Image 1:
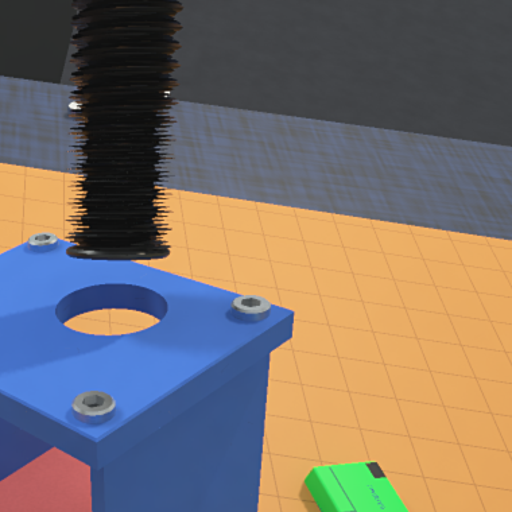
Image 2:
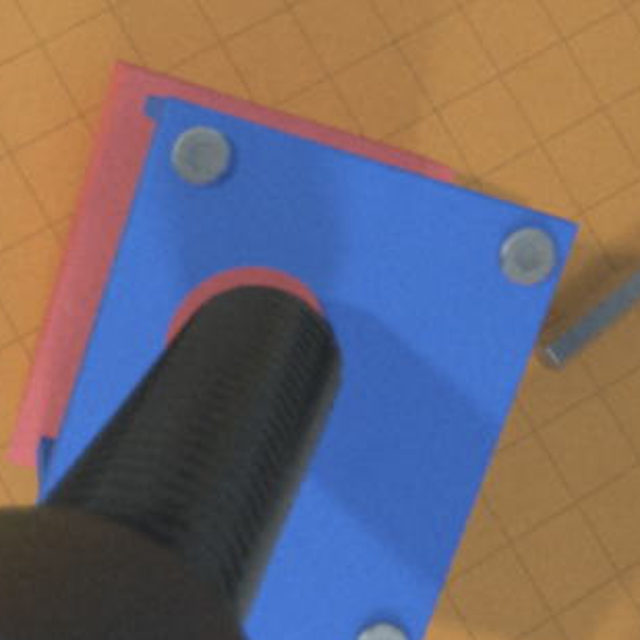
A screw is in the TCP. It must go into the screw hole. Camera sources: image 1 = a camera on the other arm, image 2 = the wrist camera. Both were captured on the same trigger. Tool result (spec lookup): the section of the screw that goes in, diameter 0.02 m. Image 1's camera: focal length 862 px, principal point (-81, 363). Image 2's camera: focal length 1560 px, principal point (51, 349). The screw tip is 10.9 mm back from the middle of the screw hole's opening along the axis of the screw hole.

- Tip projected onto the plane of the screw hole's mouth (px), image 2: (244, 342)
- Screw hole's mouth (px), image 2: (250, 352)
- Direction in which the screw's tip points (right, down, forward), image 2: [0.30, -0.29, 0.91]
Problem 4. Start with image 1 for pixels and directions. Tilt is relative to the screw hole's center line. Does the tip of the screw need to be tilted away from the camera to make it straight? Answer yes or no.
yes
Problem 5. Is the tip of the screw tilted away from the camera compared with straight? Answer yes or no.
no
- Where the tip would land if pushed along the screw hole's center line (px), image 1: (118, 307)
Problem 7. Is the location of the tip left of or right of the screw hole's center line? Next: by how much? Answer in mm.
Right, 1 mm
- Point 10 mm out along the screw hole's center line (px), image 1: (109, 261)
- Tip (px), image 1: (117, 256)
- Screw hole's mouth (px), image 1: (110, 308)
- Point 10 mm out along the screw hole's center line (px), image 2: (263, 370)
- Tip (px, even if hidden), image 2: (259, 362)
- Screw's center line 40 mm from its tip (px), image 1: (125, 31)
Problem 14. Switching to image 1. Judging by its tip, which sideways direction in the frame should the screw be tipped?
Right
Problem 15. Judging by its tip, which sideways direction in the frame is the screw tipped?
Left
